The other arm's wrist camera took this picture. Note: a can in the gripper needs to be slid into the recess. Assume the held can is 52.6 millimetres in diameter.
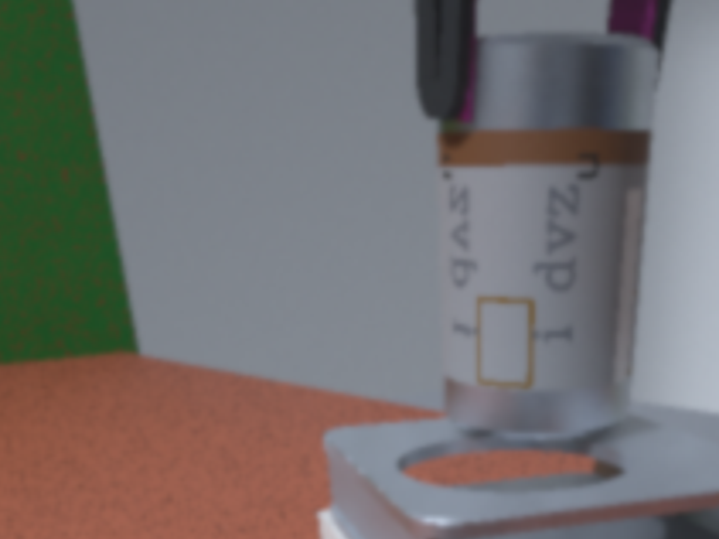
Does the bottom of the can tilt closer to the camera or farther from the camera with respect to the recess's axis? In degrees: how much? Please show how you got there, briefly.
If it were straight, the can would be seen about 80° from end-on
It's seen about 77° from end-on
Its tail end leans 80 - 77 = 3° closer to the camera, so its bottom points farther from the camera
Answer: 3 deg farther

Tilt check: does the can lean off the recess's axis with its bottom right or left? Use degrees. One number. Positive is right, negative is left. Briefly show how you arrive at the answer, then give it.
Bottom at (536, 416)
50 mm back along its center line: (541, 216)
If it were straight, that would be at (540, 216)
The difference has a component of 1.2 px right
At about 3.88 px/mm, that's 1.2 / 3.88 = 0.3 mm
Its tail end leans asin(0.3 / 50) = 0° that way
Answer: 0
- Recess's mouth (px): (513, 460)
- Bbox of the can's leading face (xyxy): [452, 397, 620, 439]
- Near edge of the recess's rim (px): (511, 492)
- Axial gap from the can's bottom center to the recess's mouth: 3.2 mm
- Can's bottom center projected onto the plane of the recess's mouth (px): (535, 428)
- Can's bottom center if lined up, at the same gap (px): (513, 447)
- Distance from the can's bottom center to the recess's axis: 40.4 mm
